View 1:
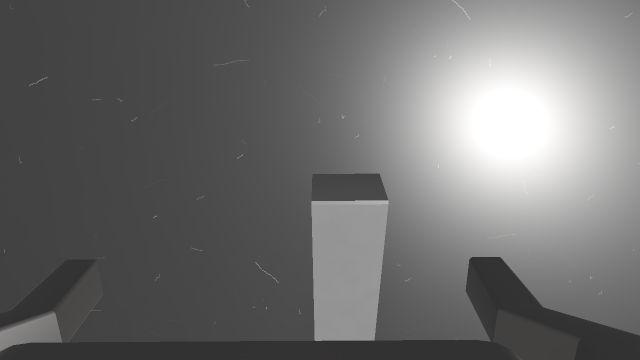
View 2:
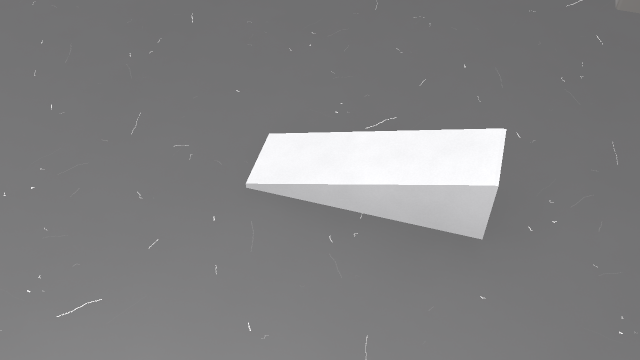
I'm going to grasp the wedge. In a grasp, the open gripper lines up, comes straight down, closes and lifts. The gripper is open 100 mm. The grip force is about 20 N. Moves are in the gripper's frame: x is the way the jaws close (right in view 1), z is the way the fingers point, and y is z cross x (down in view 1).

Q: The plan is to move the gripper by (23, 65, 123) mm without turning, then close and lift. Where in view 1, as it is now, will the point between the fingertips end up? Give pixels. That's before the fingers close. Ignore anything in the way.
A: (344, 256)

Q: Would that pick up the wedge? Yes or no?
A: Yes
